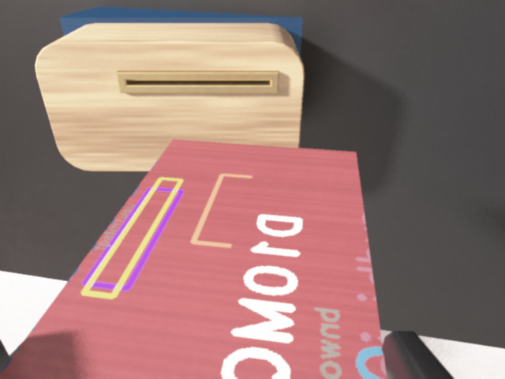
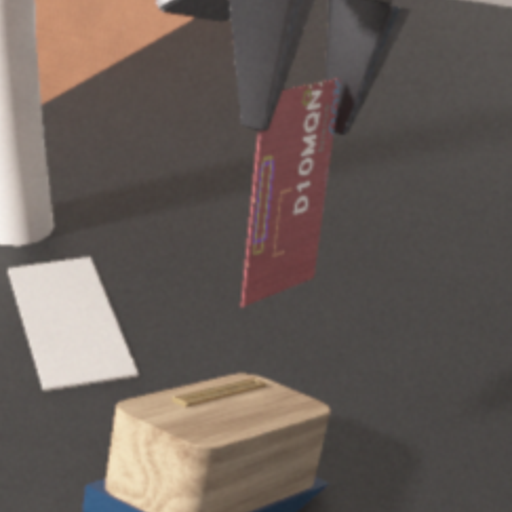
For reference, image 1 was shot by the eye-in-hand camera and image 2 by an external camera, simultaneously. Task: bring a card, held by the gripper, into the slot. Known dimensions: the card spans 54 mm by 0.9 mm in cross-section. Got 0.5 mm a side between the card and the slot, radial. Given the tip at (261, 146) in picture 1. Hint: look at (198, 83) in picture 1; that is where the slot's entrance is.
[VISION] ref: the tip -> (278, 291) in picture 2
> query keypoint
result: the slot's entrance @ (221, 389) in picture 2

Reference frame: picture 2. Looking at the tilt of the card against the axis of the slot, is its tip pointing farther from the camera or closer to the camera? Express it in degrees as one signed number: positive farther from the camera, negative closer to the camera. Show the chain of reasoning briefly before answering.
If it were straight, the card would be seen about 77° from end-on
It's seen about 69° from end-on
Its rear end leans 77 - 69 = 8° closer to the camera, so its tip points farther from the camera
Answer: 8
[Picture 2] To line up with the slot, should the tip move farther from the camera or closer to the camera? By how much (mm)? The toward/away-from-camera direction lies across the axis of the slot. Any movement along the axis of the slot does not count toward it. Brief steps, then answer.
Picture 2: tip at (278, 291), slot at (221, 389)
Picture 1: tip at (261, 146), slot at (198, 83)
Let g be the gap along the axis, d the offset away from picture 2's camera, and s the offset to the right in picture 2
s ≈ 17.0 mm
In picture 2 it looks 46.9 mm out along the axis: 0.95 g + 0.31 d - 0.01 s = 46.9
In picture 1 it looks 9.8 mm out along the axis: 0.33 g - 0.79 d + 0.52 s = 9.8
Solving: g = 44.0 mm, d = 17.1 mm
Answer: Closer, 17.1 mm
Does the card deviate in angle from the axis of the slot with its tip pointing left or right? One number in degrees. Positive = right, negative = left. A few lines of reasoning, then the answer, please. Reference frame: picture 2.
Tip at (278, 291)
50 mm back along its center line: (292, 177)
If it were straight, that would be at (302, 175)
The difference has a component of 9.3 px left
At about 2.36 px/mm, that's 9.3 / 2.36 = 3.9 mm
Its rear end leans asin(3.9 / 50) = 4° that way, so its tip points right
Answer: 4
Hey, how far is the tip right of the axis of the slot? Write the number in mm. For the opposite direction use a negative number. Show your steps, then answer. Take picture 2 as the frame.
Tip at (278, 291), slot at (221, 389)
Gap along the axis ≈ 43.9 mm
Pushed straight in, it lands at (260, 385)
Its miss has a component of 37.1 px right
Scale that way ≈ 2.18 px/mm
Offset = 37.1 / 2.18 = 17.0 mm
Answer: 17.0
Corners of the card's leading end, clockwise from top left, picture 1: (177, 139), (350, 151), (350, 154), (177, 142)
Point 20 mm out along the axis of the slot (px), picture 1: (191, 101)
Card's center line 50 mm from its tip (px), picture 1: (226, 264)
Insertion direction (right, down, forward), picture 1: [0.00, -0.54, 0.84]
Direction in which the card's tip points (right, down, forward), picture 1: [0.15, -0.54, 0.83]
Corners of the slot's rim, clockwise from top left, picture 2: (182, 397), (254, 380), (257, 381), (186, 399)
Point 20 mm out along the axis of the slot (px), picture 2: (229, 346)
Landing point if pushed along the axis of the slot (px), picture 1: (259, 95)
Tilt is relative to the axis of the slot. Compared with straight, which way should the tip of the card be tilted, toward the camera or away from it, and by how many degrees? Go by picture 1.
Away from the camera, 2°
